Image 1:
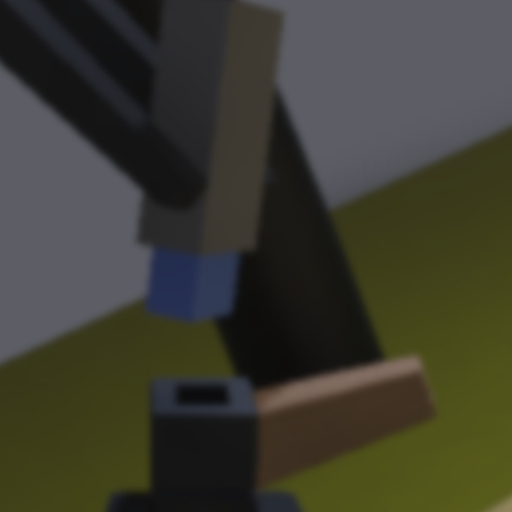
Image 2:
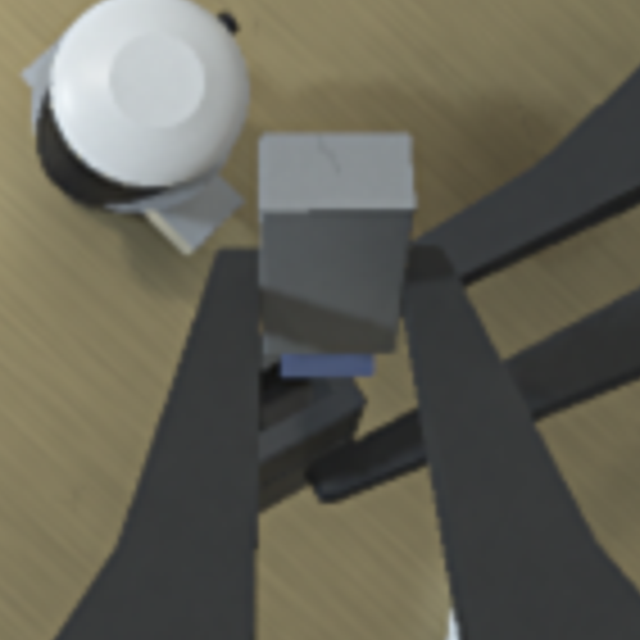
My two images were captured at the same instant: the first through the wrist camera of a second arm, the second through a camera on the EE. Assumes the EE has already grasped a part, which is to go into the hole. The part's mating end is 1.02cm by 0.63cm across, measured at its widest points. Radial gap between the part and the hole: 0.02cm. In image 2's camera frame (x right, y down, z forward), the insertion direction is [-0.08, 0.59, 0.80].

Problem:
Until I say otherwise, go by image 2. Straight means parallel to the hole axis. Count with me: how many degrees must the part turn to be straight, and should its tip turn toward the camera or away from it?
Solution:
4 degrees, away from the camera.

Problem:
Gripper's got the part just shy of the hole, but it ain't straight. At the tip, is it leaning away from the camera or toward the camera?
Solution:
Toward

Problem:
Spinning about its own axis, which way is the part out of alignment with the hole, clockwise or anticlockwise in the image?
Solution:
It's out clockwise.

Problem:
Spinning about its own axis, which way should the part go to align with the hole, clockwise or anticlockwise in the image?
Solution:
It should go anticlockwise.

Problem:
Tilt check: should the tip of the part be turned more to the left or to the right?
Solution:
left

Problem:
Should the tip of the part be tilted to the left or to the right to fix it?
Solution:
The tip should be tilted to the left.
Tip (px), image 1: (188, 312)
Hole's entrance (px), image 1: (202, 394)
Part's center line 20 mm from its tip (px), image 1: (209, 144)
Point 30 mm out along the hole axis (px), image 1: (203, 151)
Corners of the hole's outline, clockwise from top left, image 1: (174, 383), (226, 383), (231, 406), (175, 406)
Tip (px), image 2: (327, 352)
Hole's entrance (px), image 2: (282, 389)
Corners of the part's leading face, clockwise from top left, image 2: (284, 328), (368, 328), (370, 375), (284, 376)
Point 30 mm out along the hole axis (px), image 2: (304, 283)
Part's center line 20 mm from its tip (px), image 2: (331, 260)
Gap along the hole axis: 11 mm
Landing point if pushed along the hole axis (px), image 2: (318, 387)
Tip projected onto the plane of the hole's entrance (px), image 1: (188, 403)

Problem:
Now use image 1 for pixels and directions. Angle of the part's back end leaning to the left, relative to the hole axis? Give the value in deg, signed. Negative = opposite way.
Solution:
-7

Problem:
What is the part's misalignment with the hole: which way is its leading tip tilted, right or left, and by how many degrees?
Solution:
Left, 7 degrees
